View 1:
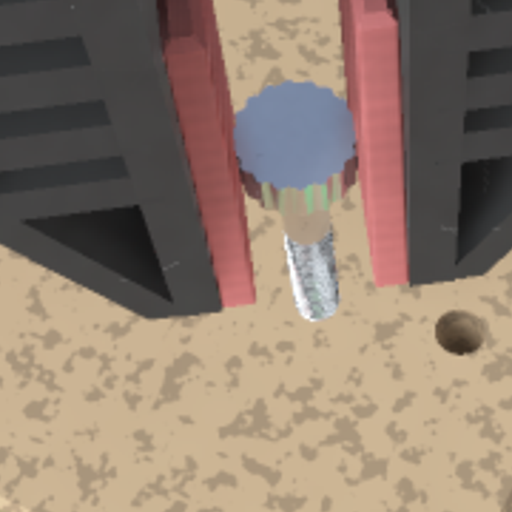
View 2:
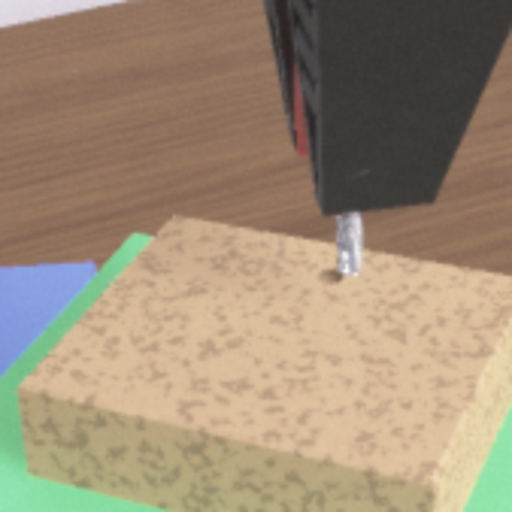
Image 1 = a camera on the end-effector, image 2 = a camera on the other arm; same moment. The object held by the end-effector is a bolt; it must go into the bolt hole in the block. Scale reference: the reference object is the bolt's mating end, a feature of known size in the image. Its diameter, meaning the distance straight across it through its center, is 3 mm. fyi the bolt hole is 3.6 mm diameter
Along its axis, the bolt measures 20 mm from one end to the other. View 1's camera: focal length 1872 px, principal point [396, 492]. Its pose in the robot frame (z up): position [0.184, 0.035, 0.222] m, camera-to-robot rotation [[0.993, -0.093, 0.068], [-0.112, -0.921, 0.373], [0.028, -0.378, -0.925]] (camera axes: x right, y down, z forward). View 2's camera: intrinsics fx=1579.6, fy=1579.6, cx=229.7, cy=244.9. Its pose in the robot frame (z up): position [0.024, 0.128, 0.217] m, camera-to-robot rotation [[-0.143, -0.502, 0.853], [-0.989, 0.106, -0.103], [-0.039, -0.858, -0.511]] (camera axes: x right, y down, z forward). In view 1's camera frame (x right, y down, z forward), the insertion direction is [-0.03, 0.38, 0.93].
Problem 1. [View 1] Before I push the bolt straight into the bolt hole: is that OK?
Not yet. Swing the bolt's top 3 degrees to the right, pivoting on its tip. Shift the bolt 10 mm to the right and 2 mm further from the camera. Then push it straight in.
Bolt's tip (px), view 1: [317, 301]
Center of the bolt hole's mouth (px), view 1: [460, 332]
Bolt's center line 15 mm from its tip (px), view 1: [301, 182]
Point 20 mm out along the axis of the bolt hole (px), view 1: [479, 179]
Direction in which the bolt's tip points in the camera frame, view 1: [0.02, 0.37, 0.93]
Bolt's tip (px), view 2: [349, 269]
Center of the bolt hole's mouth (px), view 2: [330, 276]
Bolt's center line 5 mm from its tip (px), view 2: [349, 235]
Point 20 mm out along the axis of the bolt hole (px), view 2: [329, 141]
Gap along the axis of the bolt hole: 7 mm
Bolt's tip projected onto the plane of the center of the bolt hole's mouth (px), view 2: [349, 317]
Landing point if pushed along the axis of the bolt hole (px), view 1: [318, 350]
